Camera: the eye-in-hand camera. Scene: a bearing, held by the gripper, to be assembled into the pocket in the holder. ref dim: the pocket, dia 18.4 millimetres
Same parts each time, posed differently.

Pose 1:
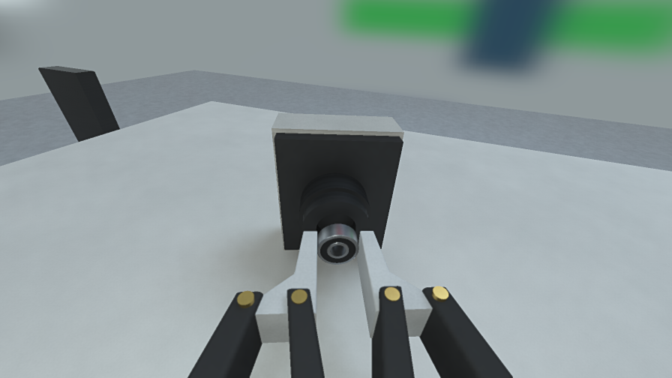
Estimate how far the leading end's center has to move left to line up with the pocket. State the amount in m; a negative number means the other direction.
0.0000

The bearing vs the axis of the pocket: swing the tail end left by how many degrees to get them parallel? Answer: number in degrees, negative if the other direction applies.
0

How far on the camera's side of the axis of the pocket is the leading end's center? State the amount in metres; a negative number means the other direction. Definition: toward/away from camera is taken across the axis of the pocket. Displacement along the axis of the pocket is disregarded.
0.0000

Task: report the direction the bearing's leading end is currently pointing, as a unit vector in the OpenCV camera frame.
[-0.07, -0.56, 0.83]

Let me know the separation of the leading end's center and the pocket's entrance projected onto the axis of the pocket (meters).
0.0065 m

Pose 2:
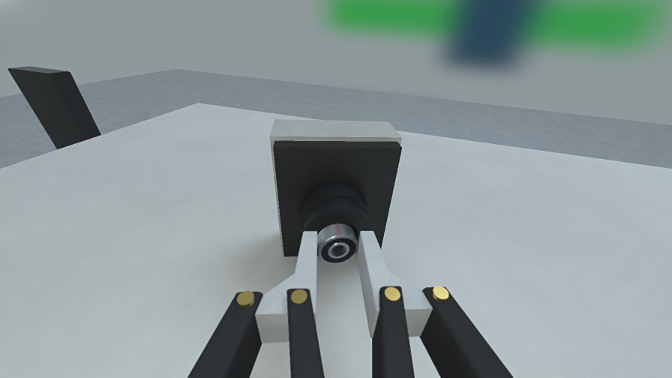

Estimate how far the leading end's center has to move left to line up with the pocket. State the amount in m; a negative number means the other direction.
-0.0014

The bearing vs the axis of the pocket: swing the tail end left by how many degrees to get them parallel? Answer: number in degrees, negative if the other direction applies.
6

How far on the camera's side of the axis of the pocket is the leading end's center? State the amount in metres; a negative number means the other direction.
0.0031

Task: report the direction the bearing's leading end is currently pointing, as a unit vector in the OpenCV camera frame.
[-0.22, -0.57, 0.80]

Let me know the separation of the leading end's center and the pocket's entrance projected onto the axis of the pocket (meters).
0.0047 m

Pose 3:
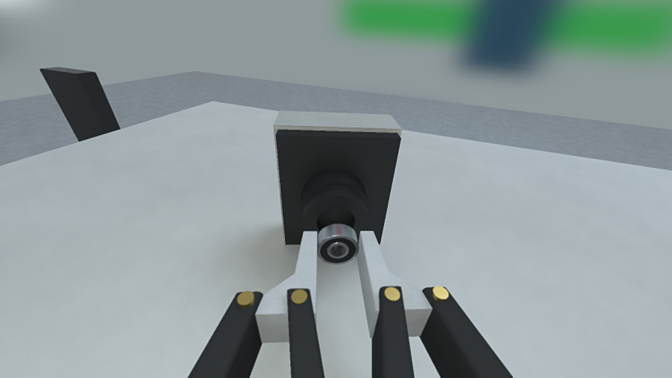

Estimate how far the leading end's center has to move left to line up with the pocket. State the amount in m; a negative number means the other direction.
-0.0002

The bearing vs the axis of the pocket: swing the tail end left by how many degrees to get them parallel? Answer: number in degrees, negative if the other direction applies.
0

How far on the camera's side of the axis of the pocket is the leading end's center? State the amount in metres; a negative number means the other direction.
-0.0002

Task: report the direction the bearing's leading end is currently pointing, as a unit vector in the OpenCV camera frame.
[-0.07, -0.55, 0.83]

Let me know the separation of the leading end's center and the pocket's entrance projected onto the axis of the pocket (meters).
0.0108 m

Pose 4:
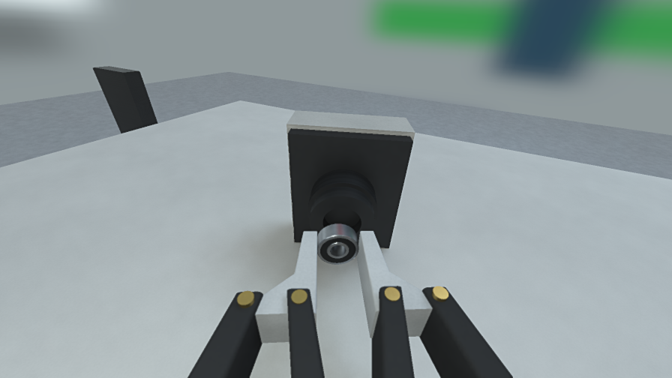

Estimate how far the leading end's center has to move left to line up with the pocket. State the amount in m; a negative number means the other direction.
-0.0019

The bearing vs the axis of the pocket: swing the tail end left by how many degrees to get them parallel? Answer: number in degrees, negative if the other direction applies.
6

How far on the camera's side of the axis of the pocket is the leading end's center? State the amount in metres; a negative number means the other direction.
-0.0001

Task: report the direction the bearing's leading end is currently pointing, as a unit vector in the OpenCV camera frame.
[-0.07, -0.56, 0.83]

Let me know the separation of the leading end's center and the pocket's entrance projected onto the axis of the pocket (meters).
0.0107 m

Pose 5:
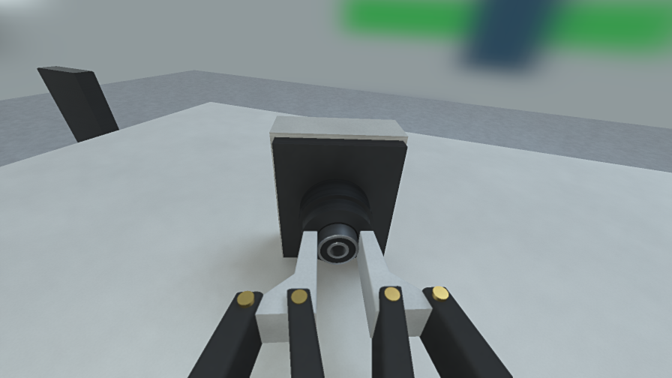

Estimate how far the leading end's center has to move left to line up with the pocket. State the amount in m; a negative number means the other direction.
-0.0001

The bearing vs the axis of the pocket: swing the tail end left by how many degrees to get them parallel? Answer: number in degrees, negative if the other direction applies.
0

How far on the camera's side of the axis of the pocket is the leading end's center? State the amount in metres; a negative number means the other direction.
-0.0003

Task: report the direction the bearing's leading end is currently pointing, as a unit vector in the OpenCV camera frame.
[-0.07, -0.56, 0.83]

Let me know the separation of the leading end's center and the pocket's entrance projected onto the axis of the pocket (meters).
0.0002 m

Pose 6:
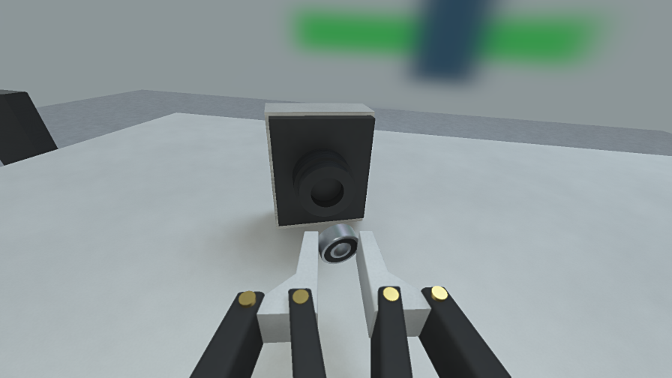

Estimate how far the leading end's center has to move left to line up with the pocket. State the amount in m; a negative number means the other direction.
-0.0036

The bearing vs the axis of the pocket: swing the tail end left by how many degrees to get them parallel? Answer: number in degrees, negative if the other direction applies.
5

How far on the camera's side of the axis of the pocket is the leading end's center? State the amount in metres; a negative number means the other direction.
-0.0025

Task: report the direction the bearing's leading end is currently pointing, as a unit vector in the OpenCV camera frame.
[-0.35, -0.61, 0.72]

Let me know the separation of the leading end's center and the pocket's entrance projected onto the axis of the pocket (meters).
0.0337 m

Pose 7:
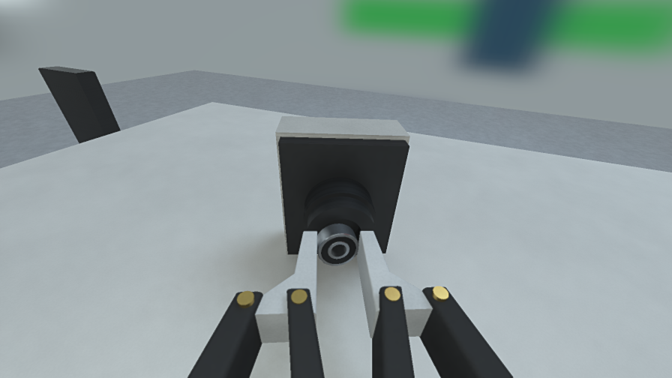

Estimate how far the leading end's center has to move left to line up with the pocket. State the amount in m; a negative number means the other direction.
-0.0028

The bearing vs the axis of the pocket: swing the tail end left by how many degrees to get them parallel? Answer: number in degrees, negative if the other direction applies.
8

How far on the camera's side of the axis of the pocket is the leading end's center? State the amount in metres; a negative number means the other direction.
0.0007

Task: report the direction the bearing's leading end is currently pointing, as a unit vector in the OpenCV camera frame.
[-0.21, -0.48, 0.85]

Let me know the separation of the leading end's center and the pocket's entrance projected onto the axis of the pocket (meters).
0.0036 m

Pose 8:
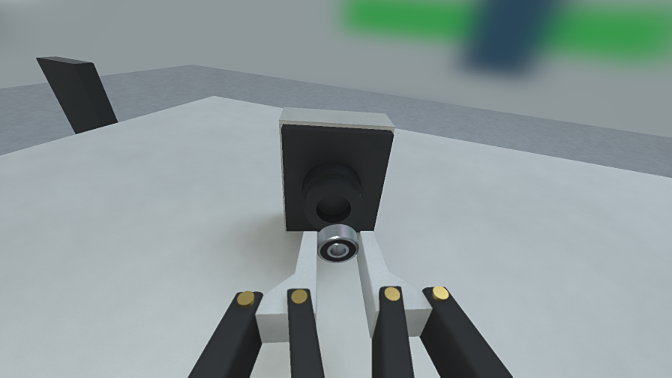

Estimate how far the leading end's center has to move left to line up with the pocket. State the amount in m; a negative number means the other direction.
0.0005

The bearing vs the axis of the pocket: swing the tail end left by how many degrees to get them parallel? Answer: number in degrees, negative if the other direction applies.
0

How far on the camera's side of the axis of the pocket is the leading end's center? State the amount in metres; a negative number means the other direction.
0.0033

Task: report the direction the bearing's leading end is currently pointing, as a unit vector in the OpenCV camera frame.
[-0.08, -0.64, 0.77]

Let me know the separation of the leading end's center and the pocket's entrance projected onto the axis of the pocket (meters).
0.0249 m
